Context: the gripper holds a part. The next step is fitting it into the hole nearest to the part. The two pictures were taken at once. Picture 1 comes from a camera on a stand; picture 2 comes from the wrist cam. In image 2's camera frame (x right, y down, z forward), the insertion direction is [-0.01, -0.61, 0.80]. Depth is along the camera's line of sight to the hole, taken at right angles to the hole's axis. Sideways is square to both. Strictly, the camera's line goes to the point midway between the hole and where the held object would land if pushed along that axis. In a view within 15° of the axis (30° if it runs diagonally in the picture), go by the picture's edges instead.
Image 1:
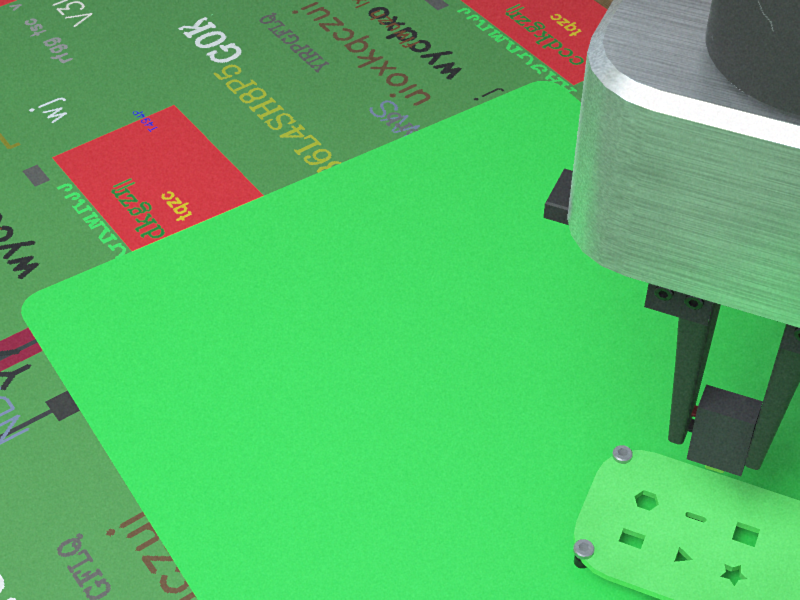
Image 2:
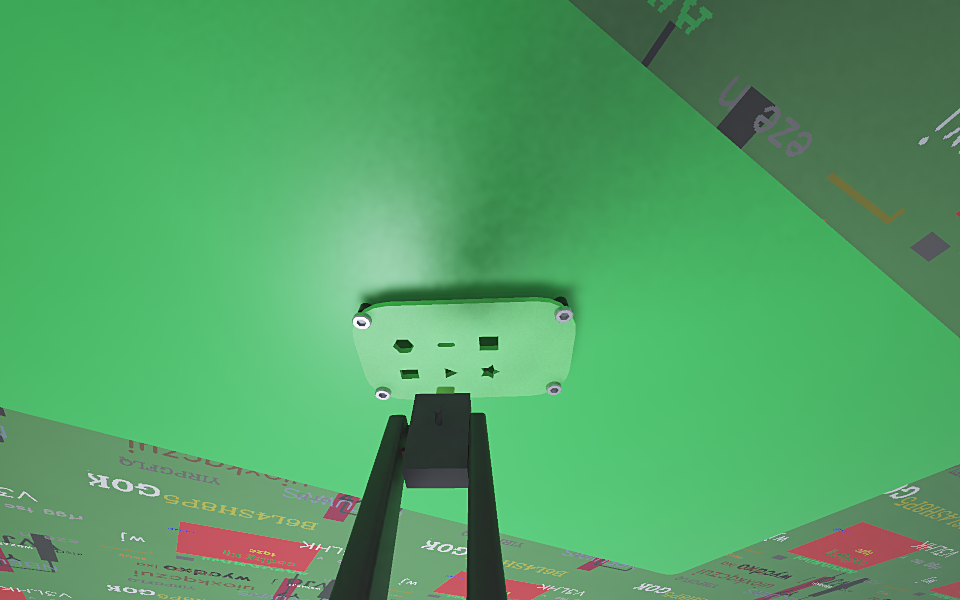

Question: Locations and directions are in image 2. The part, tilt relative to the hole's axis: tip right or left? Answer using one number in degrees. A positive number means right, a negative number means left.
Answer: 1
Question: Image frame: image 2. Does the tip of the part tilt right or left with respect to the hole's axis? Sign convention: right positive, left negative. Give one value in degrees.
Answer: 1
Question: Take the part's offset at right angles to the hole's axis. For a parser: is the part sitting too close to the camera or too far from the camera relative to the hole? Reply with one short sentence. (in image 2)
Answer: It is too close to the camera.
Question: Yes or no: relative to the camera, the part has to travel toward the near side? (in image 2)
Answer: No
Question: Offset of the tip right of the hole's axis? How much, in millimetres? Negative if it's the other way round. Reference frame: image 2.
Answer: 1
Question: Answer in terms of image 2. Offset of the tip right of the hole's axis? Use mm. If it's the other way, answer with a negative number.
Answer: 1
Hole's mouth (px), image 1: [695, 517]
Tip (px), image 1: [714, 469]
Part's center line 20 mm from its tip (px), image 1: [724, 426]
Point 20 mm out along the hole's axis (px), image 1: [705, 479]
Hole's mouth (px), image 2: [446, 344]
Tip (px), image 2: [445, 387]
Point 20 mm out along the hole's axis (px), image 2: [442, 387]
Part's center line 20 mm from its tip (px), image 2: [439, 443]
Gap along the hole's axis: 23 mm
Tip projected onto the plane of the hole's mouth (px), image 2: [449, 339]
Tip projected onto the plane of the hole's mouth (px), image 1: [702, 512]
